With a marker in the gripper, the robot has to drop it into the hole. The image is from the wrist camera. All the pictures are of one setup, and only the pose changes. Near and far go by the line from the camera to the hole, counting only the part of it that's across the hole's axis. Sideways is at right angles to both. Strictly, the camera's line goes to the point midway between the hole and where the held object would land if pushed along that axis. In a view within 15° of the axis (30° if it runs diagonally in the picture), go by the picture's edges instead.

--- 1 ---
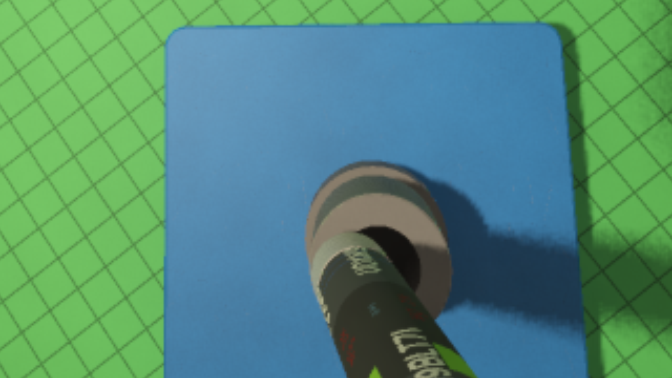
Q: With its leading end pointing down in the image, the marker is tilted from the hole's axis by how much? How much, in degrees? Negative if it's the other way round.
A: 0
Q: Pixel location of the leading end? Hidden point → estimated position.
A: (349, 272)
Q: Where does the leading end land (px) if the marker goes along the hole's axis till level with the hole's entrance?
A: (349, 271)

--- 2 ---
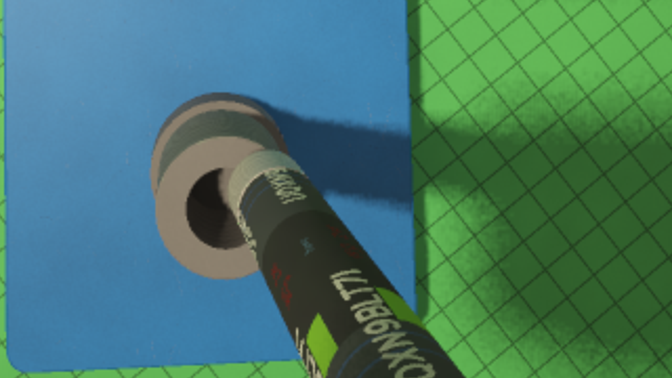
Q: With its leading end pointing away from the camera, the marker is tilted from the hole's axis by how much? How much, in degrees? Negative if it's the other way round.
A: -2
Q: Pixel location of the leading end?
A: (265, 188)
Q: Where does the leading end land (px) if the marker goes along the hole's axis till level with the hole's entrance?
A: (265, 187)

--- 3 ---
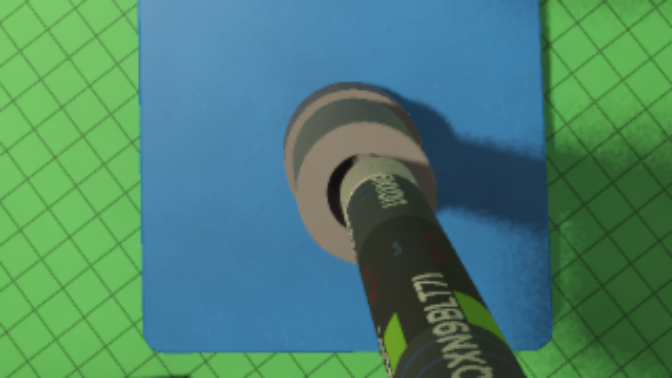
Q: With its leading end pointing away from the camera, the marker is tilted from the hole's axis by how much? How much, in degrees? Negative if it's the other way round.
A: 0
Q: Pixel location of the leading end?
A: (378, 194)
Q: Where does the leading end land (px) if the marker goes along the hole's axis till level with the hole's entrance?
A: (378, 194)

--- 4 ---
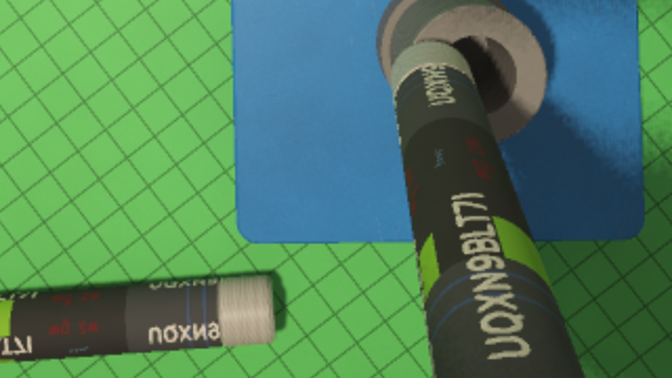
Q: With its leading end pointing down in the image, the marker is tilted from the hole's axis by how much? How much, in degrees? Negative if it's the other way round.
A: -9
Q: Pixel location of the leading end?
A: (430, 77)
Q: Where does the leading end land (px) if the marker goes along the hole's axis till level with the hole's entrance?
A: (428, 74)
